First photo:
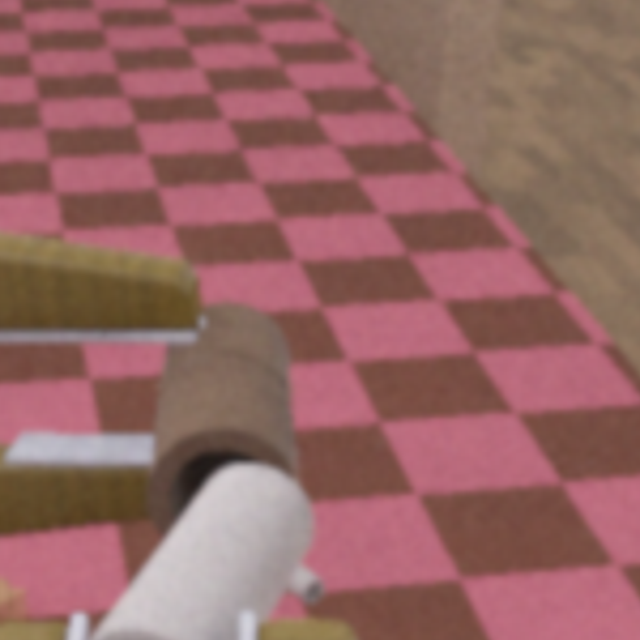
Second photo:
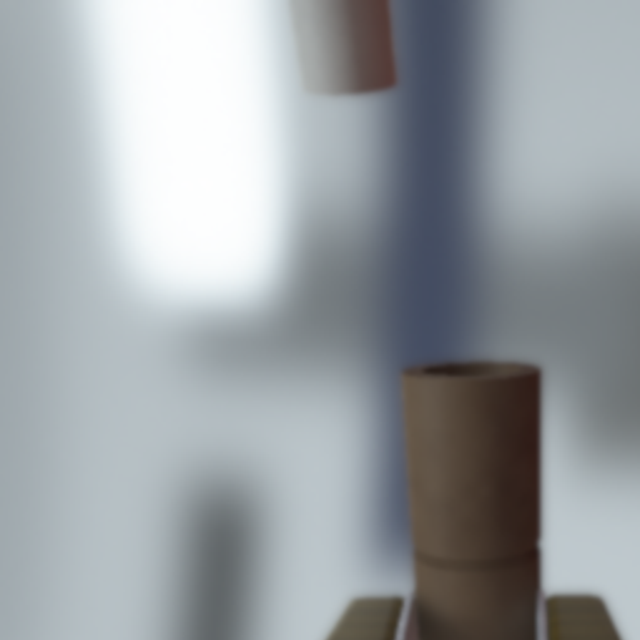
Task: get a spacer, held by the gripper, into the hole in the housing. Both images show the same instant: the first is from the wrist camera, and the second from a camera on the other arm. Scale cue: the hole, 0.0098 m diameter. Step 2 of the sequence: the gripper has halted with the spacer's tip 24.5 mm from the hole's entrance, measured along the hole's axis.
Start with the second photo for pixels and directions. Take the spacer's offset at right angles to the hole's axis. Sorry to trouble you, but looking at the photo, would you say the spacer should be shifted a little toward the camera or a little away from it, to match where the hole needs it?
toward
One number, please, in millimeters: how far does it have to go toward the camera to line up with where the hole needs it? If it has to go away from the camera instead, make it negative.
+4.7 mm
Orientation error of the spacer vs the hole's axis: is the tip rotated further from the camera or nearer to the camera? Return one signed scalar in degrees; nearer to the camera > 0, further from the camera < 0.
-18
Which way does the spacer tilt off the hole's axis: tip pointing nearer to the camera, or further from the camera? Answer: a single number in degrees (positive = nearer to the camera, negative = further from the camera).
-18
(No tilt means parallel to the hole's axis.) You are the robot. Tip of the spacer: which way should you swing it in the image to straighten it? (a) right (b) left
b
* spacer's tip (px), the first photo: (256, 519)
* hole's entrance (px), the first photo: (222, 498)
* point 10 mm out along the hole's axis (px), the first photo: (221, 551)
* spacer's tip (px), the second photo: (349, 86)
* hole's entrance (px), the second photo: (471, 369)
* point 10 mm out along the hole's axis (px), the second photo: (467, 258)
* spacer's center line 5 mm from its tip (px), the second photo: (341, 19)
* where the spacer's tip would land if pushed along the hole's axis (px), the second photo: (371, 366)
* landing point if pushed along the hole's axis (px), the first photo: (254, 388)
